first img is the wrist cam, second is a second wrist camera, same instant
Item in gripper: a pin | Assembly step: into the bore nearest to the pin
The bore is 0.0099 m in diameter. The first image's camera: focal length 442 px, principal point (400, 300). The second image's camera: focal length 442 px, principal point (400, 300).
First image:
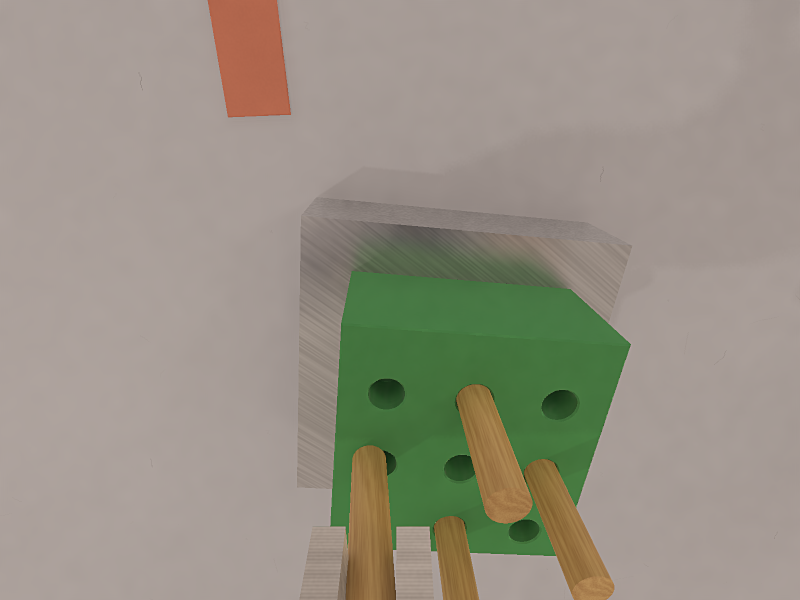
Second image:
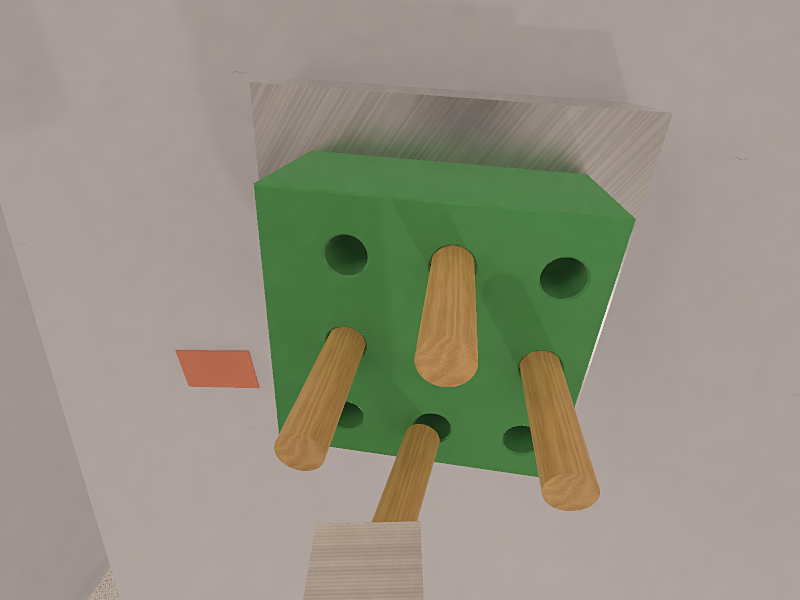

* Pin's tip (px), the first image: (369, 460)
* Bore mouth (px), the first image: (379, 465)
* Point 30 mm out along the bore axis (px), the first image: (378, 562)
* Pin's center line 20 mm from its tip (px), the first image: (369, 510)
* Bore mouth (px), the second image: (432, 428)
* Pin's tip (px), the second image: (422, 437)
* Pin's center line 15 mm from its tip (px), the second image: (408, 480)
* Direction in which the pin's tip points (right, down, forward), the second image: [0.27, -0.42, 0.86]
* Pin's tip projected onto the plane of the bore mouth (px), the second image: (422, 435)
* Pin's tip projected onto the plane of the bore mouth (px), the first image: (369, 458)
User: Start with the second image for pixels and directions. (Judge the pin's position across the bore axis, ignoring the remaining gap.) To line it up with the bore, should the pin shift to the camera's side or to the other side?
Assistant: the camera's side
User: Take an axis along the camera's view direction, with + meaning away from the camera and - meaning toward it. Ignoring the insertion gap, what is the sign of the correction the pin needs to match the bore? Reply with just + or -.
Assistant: -
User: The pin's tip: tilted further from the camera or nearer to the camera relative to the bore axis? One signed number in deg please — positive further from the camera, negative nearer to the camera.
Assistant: 2
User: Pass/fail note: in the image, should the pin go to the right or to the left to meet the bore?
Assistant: To the right
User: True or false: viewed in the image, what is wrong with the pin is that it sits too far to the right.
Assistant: False
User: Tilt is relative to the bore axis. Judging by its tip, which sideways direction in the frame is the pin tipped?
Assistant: Right
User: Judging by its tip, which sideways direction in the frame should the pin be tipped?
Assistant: Left
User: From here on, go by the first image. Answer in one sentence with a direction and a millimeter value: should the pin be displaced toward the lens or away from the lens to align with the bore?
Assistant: It should be displaced 2.5 mm away from the lens.
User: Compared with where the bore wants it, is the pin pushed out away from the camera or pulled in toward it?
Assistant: Pulled in
